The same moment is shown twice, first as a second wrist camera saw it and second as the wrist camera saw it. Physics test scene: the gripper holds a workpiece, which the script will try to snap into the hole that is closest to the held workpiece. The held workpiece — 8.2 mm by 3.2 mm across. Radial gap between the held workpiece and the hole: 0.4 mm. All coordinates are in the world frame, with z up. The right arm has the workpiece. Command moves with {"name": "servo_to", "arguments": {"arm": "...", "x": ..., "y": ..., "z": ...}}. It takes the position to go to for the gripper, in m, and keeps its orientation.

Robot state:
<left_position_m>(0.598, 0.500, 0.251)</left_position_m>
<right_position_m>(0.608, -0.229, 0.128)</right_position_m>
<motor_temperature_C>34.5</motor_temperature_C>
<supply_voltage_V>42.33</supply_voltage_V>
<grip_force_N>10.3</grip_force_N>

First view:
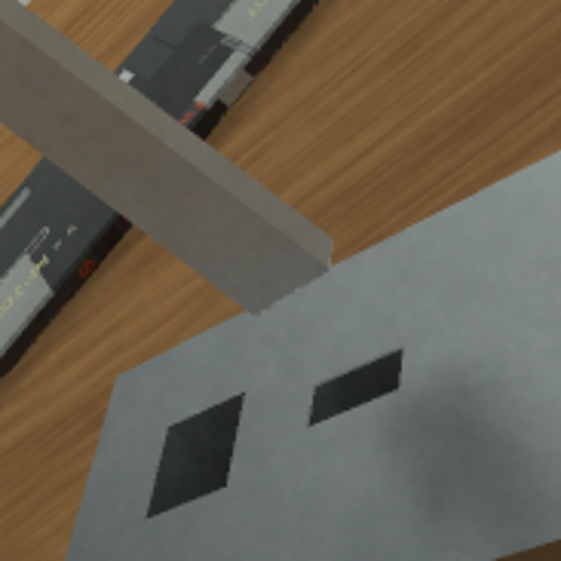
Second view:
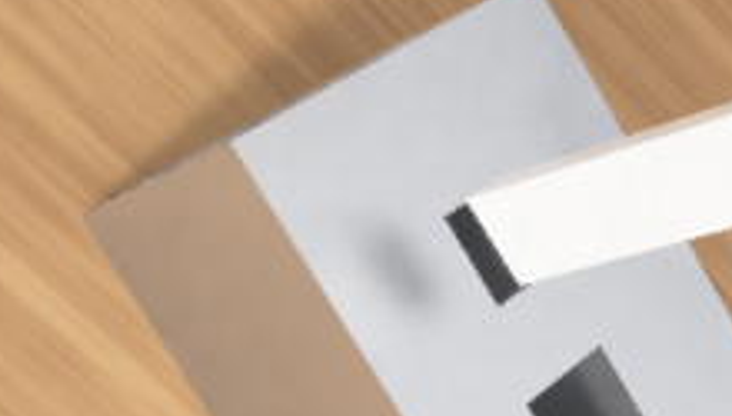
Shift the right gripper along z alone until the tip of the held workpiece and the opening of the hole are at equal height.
{"name": "servo_to", "arguments": {"arm": "right", "x": 0.608, "y": -0.229, "z": 0.120}}

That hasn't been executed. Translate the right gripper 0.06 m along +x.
{"name": "servo_to", "arguments": {"arm": "right", "x": 0.668, "y": -0.229, "z": 0.128}}
